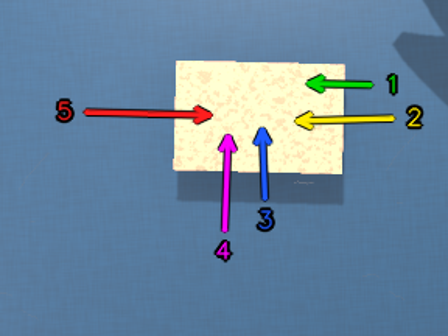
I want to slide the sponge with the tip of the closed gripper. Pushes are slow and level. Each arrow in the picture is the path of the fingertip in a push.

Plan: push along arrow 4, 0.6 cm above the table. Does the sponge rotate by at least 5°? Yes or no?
Yes

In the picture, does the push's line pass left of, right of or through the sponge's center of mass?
Left of it

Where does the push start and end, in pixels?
From (224, 230) to (228, 137)
